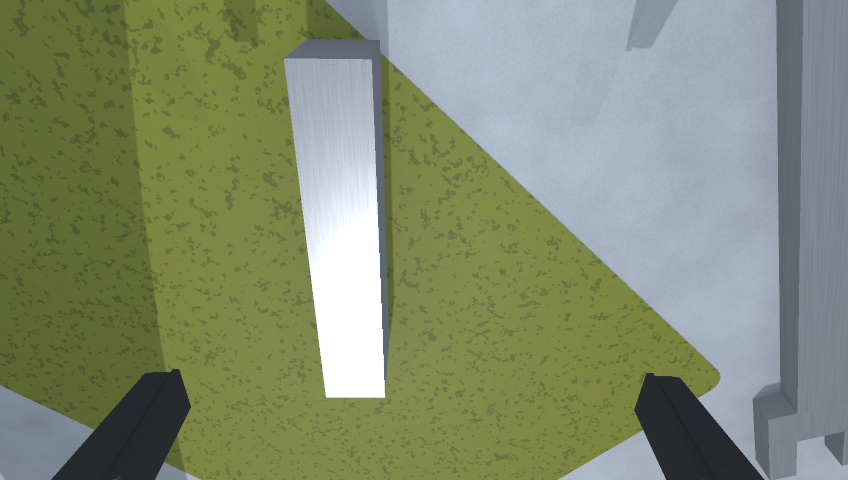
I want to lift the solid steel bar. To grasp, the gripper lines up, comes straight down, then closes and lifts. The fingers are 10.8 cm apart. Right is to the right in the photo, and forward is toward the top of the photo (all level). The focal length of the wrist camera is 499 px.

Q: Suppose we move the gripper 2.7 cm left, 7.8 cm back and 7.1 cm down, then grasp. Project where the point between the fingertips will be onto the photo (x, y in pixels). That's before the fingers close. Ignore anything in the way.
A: [355, 392]

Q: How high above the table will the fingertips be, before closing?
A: 1.3 cm

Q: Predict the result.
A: The fingers miss it, and close on air.

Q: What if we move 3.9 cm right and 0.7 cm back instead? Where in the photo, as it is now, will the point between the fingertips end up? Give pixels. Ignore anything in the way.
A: [575, 408]

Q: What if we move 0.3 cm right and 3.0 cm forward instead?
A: [428, 288]

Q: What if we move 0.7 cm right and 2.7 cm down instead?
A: [438, 316]

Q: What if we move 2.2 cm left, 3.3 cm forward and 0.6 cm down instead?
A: [310, 259]

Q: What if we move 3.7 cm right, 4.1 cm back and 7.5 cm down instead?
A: [507, 319]

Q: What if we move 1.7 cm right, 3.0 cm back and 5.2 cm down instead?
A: [465, 338]

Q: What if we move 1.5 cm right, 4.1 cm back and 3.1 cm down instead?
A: [461, 406]

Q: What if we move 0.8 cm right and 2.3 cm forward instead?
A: [448, 314]
